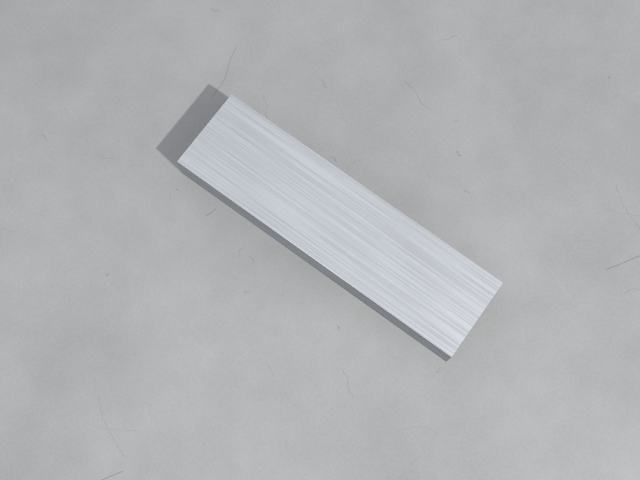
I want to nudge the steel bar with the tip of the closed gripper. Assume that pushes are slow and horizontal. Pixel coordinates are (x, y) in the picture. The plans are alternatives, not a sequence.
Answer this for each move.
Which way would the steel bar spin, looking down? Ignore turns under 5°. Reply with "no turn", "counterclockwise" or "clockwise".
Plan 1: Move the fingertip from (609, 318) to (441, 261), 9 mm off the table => no turn
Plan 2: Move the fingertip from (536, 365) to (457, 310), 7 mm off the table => no turn
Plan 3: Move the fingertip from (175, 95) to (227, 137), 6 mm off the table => no turn
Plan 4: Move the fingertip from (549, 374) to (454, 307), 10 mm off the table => no turn
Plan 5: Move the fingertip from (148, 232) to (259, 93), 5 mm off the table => clockwise
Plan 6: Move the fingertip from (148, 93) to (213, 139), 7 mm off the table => no turn
